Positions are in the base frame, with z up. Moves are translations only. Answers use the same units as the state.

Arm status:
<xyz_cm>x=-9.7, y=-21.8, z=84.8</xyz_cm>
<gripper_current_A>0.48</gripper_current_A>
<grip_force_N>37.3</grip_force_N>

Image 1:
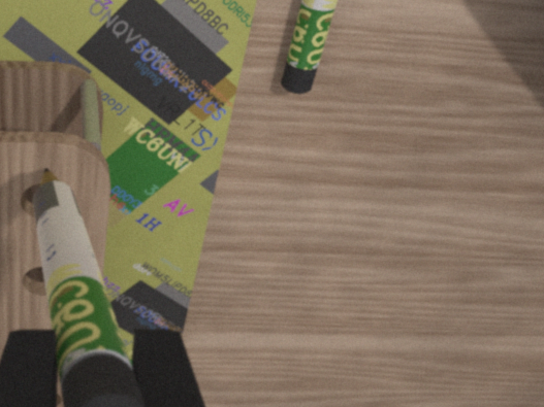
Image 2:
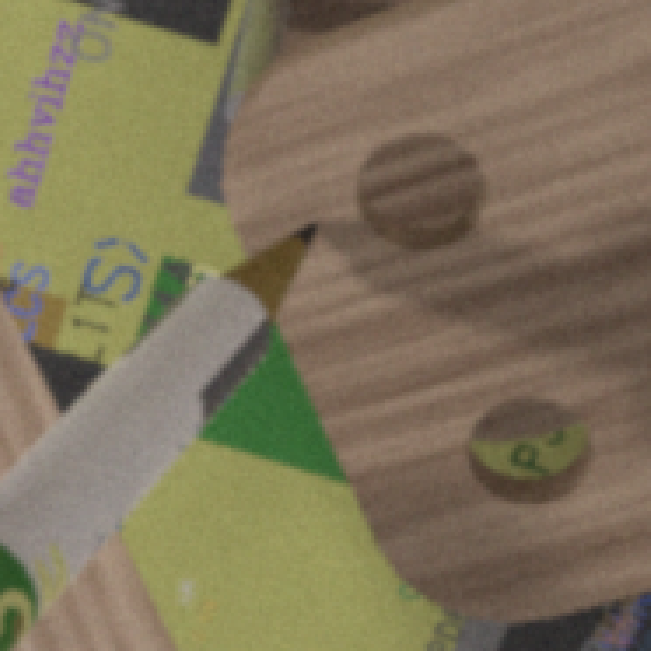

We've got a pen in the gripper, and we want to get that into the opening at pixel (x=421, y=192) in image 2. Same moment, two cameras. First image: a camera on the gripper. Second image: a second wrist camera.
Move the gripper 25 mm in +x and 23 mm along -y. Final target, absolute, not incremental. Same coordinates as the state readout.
x=-7.2, y=-24.1, z=84.8
